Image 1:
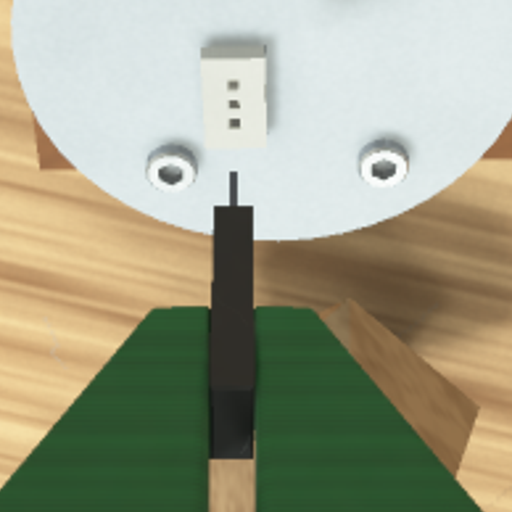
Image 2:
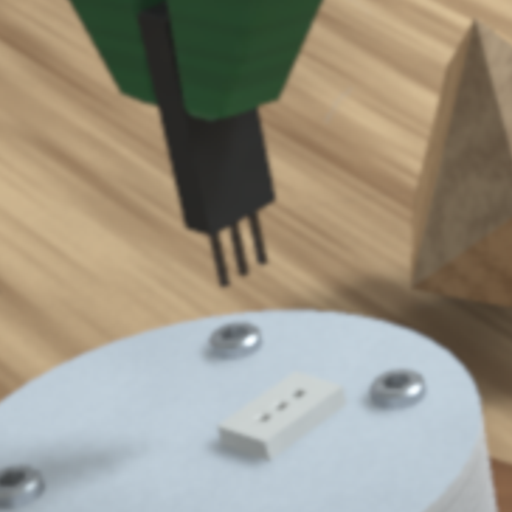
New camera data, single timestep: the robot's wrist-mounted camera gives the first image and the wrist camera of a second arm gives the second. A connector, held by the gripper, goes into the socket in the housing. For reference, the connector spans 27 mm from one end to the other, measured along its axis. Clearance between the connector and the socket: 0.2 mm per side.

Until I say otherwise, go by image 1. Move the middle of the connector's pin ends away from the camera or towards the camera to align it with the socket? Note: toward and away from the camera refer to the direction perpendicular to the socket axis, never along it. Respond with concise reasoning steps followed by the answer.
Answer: Image 1: leading end at (233, 195), socket at (234, 104)
Image 2: leading end at (244, 274), socket at (280, 405)
Let g be the gap along the axis, d the offset away from image 1's camera, and s the offset to the right in image 1
s ≈ 0.0 mm
In image 1 it looks 8.6 mm out along the axis: 0.61 g + 0.8 d = 8.6
In image 2 it looks 13.0 mm out along the axis: 0.87 g + 0.31 d + 0.39 s = 13.0
Solving: g = 15.3 mm, d = -0.9 mm
Final answer: Away
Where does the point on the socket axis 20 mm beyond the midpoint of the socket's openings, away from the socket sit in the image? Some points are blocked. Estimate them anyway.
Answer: (233, 236)
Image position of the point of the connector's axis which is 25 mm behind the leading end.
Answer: (232, 403)
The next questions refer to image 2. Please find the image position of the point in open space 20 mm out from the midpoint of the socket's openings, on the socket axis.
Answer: (241, 226)
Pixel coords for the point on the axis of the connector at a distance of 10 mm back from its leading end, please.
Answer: (223, 178)
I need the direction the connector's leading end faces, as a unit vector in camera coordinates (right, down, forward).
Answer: [0.08, 0.82, 0.57]
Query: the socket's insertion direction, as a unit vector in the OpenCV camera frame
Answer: [0.09, 0.82, 0.57]
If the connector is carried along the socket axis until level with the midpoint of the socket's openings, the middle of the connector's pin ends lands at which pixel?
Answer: (274, 409)
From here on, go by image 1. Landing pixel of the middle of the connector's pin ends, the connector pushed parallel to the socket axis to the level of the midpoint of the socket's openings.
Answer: (234, 97)
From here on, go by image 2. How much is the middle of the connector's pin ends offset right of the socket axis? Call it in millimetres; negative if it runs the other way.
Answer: -0.7
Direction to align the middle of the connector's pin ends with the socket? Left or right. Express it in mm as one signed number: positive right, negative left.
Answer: 0.7
